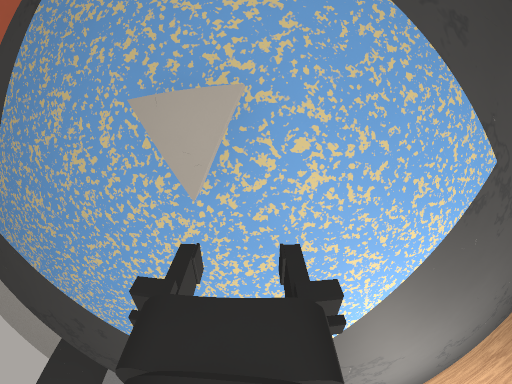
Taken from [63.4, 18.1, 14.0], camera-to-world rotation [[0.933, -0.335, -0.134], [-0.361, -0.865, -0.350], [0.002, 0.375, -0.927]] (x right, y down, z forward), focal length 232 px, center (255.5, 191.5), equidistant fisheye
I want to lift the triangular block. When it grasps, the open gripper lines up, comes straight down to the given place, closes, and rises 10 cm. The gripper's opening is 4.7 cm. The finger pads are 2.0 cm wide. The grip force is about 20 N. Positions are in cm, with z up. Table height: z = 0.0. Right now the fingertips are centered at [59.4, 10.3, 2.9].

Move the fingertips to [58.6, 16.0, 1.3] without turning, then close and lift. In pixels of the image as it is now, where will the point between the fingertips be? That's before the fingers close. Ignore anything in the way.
[191, 169]

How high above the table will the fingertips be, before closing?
1.3 cm

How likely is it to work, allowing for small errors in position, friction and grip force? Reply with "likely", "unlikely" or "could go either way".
could go either way

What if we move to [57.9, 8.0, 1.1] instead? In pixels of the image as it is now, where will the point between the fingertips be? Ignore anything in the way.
[234, 269]
